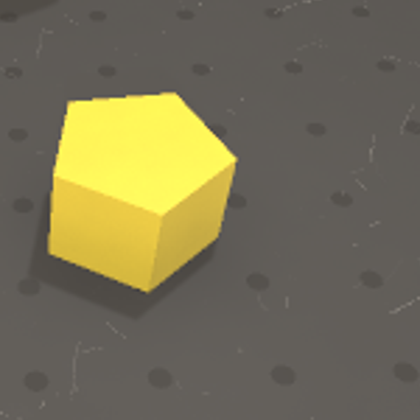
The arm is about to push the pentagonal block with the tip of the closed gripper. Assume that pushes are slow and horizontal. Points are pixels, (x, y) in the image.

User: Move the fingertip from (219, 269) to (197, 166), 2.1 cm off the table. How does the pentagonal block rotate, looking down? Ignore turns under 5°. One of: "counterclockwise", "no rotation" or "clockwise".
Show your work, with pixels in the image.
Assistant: In the image, it goes mostly up.
The center of mass is at (133, 187).
The push's line passes right of the center of mass.
Pushing up, right of the center of mass, turns it counterclockwise.
Answer: counterclockwise
